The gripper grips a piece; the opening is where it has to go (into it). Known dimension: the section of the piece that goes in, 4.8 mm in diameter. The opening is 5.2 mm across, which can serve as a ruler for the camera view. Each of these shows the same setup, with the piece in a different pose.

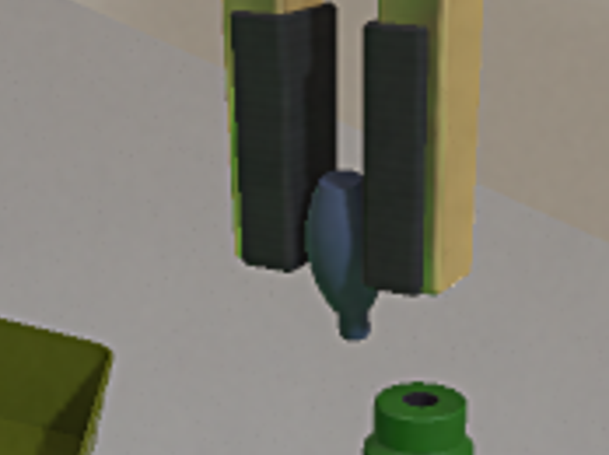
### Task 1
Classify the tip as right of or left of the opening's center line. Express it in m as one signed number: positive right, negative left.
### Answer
-0.0102
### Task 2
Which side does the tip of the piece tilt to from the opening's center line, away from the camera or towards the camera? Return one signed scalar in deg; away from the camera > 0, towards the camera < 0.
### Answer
+12.0
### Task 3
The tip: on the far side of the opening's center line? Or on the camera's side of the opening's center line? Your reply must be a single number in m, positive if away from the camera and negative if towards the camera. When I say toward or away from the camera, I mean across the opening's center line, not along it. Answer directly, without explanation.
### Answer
+0.0057

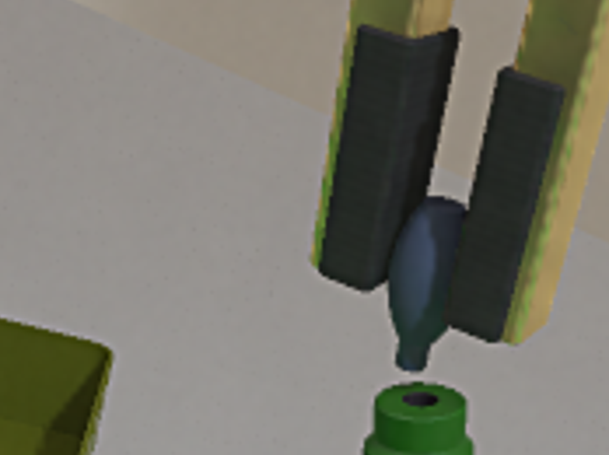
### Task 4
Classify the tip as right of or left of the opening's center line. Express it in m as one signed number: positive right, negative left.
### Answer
-0.0017
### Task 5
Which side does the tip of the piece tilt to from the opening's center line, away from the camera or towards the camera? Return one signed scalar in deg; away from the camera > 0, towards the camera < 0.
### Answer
+4.6
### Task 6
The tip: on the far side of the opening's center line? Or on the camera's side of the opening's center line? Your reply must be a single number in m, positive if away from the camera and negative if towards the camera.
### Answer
+0.0004

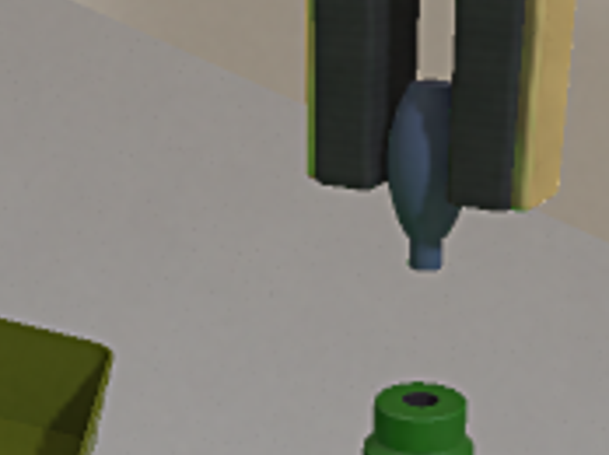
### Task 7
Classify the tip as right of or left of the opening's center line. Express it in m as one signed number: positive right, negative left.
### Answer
0.0000
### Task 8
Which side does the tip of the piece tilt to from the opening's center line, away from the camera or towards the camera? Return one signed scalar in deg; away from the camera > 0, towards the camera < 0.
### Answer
+0.1
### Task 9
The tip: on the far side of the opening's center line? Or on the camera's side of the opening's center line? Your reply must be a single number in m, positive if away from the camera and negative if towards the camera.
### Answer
0.0000

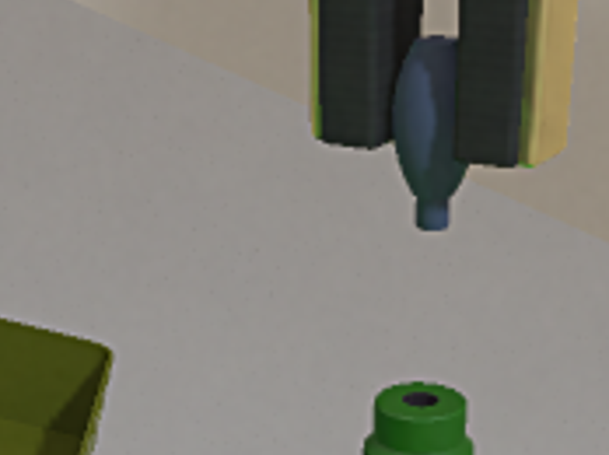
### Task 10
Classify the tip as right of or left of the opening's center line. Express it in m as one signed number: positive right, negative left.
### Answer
+0.0007
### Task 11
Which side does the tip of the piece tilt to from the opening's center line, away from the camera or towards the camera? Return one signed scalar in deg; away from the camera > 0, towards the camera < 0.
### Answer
+1.6
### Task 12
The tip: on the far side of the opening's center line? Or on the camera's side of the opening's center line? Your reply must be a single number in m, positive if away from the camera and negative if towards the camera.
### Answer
+0.0016

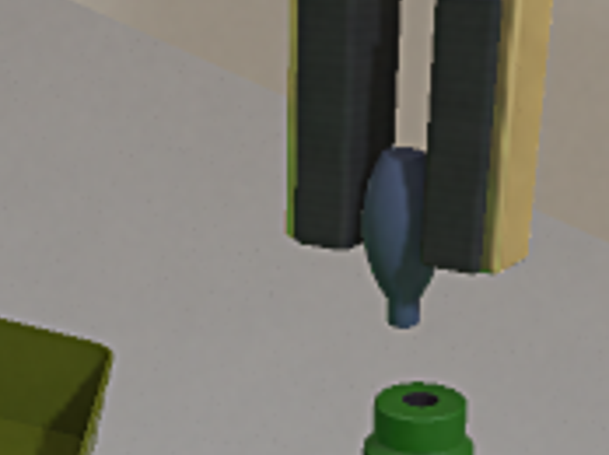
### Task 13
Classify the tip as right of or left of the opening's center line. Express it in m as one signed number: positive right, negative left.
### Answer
-0.0029
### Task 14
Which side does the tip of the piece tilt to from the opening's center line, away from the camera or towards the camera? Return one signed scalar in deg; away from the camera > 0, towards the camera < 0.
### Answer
+3.1
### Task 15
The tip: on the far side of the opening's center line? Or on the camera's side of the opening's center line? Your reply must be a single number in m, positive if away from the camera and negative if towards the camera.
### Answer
+0.0030

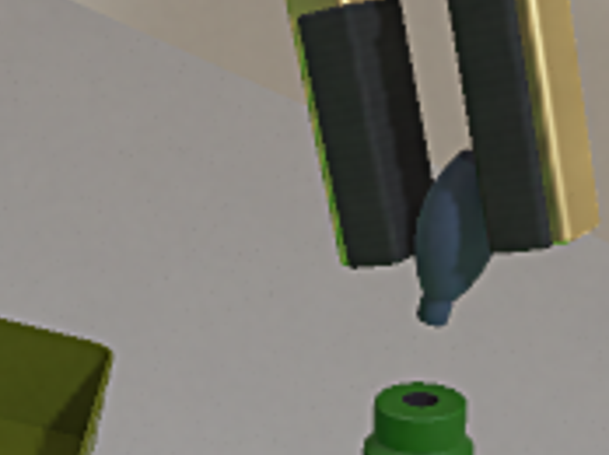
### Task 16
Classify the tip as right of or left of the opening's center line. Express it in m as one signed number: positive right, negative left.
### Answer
+0.0012
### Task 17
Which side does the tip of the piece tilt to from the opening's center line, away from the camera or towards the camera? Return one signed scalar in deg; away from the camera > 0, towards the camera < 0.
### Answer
+7.8
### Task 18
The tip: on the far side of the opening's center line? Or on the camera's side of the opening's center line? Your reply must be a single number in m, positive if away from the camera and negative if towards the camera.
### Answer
+0.0027

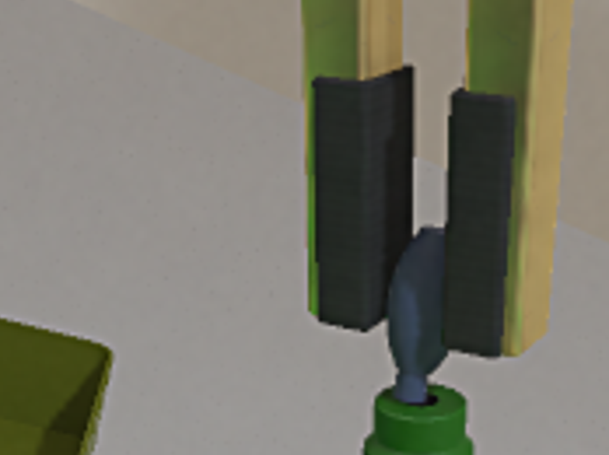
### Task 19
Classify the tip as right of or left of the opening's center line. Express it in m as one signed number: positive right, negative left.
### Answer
-0.0018
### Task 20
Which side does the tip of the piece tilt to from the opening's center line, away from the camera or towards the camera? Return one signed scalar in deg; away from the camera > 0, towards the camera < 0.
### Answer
-7.0
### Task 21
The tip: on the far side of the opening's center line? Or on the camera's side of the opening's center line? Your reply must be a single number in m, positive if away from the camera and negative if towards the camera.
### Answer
-0.0010
